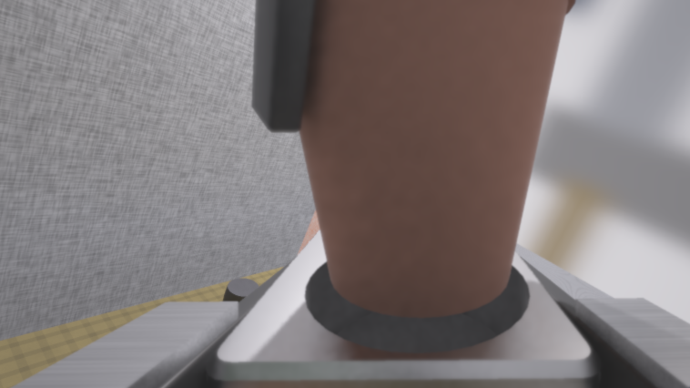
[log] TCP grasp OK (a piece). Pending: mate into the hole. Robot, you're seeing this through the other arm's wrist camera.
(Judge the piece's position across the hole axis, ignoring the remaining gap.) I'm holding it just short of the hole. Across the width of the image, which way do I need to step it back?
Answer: To the left.
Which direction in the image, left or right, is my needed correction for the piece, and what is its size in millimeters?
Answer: Left, 0.6 mm
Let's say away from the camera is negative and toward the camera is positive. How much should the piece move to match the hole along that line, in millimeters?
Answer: +3.7 mm
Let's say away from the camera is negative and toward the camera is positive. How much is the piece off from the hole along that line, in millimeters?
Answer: -3.7 mm
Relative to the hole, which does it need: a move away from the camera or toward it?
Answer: toward
